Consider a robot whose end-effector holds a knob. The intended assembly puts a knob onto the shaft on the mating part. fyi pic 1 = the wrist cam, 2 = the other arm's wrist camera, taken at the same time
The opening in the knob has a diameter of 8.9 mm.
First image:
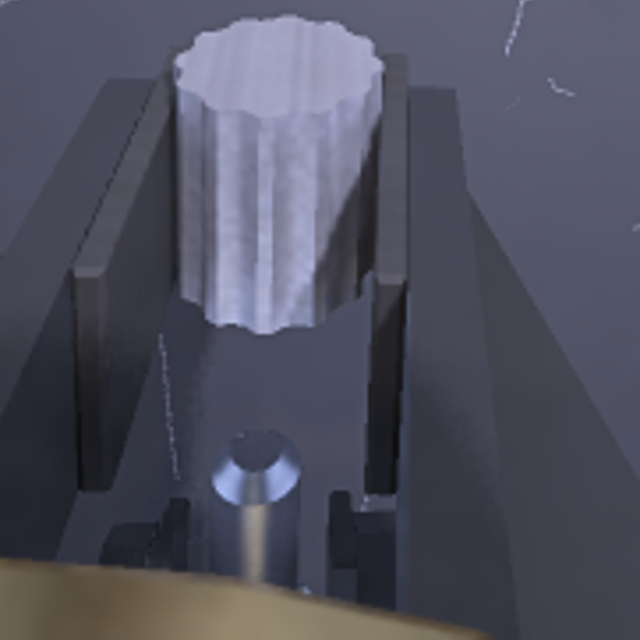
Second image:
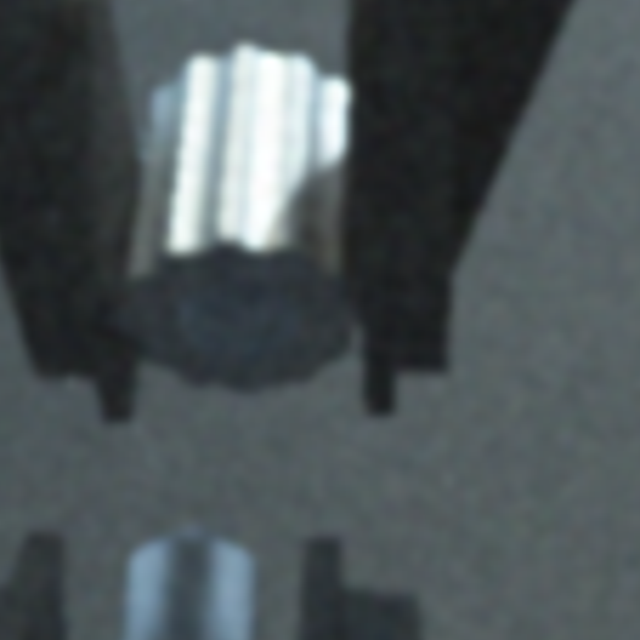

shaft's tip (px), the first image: (256, 450)
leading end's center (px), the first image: (276, 261)
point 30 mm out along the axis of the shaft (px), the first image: (260, 173)
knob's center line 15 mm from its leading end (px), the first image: (278, 116)
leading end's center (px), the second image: (239, 319)
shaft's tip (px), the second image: (196, 548)
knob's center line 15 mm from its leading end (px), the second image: (251, 176)
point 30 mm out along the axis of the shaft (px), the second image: (228, 215)
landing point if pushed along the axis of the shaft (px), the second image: (219, 556)
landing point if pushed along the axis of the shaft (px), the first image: (272, 442)
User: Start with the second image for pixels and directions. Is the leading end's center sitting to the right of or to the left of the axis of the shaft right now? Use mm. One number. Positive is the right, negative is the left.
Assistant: 2
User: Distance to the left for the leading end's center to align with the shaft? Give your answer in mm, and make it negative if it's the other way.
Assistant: 2
